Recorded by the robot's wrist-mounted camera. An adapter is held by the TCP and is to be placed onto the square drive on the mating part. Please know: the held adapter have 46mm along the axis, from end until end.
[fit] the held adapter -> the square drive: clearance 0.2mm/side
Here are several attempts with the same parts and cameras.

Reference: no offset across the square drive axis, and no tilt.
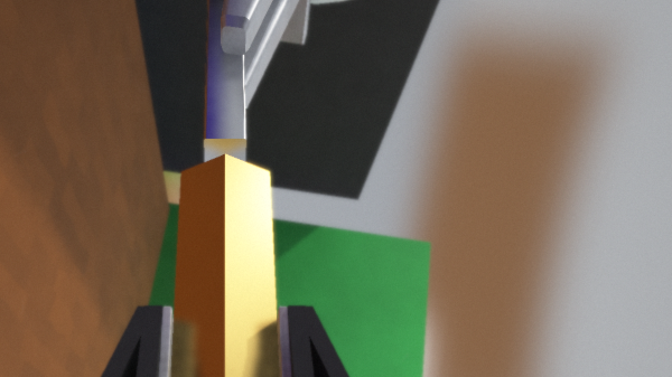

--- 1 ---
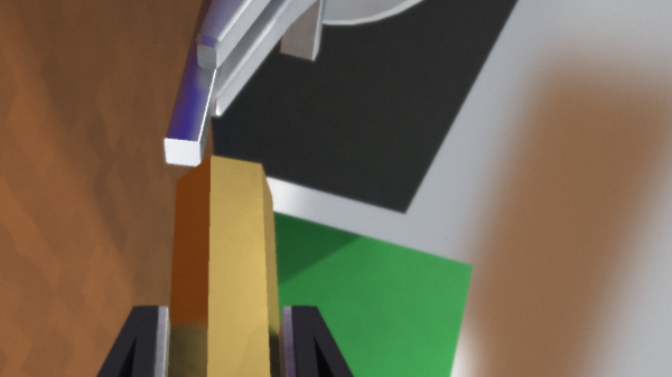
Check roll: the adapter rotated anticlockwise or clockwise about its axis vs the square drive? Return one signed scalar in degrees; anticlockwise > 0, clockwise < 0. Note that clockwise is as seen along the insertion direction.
16
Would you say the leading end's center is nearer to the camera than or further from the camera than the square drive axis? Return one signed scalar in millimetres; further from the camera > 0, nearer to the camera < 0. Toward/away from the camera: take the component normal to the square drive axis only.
-14.9
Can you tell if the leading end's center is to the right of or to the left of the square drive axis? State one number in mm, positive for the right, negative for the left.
8.0

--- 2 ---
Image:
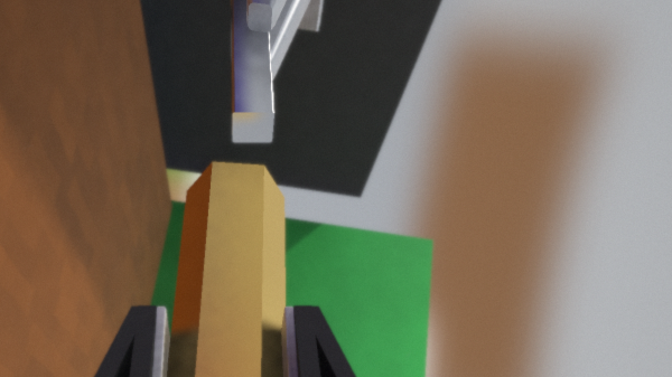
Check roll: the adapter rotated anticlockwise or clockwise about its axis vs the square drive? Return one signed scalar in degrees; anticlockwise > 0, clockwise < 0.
27
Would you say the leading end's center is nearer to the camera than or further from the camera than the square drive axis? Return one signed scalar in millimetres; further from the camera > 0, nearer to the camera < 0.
2.3
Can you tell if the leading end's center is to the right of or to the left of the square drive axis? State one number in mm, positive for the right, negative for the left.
-2.8

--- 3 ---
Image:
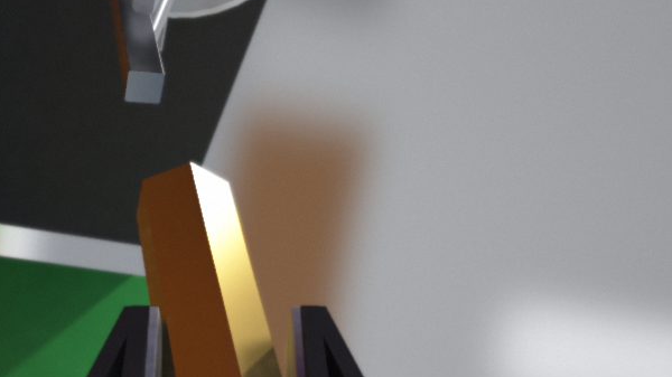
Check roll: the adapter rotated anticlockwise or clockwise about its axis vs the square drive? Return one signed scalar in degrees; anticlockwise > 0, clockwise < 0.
0
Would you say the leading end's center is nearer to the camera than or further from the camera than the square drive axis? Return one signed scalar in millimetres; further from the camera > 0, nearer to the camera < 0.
-0.8
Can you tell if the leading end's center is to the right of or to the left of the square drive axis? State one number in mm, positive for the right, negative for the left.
2.2

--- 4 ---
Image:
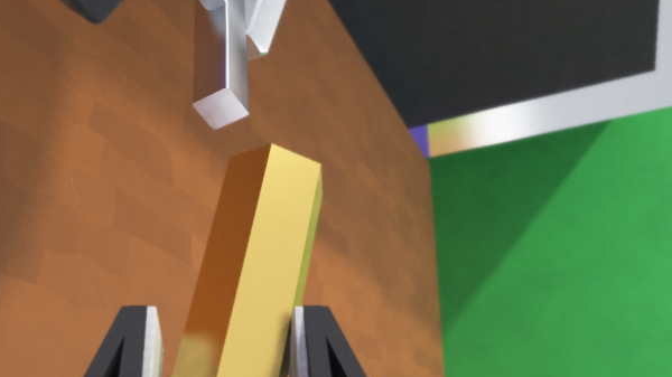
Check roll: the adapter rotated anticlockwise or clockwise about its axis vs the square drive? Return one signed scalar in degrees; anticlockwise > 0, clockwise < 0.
-23
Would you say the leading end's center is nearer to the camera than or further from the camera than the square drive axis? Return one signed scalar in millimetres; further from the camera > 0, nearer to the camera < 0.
1.6
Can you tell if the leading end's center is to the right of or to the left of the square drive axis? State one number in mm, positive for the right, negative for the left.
7.9

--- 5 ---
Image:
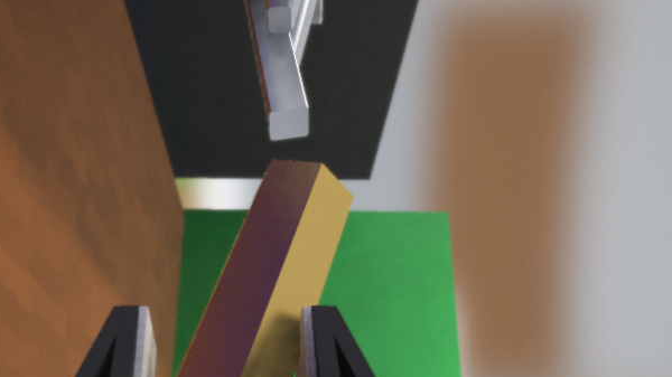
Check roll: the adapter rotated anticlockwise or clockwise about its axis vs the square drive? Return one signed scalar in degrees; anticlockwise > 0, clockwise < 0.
-19
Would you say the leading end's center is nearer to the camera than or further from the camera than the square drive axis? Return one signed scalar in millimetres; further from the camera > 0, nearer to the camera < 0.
-3.3

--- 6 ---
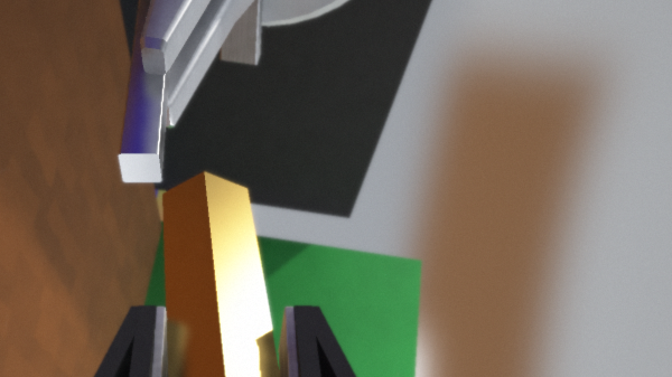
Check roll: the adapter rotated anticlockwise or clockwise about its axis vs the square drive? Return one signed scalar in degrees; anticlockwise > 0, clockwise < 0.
0
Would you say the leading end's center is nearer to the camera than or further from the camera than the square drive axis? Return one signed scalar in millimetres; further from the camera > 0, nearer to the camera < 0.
-1.2
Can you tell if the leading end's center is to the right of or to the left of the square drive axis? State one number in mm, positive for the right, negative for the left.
10.4
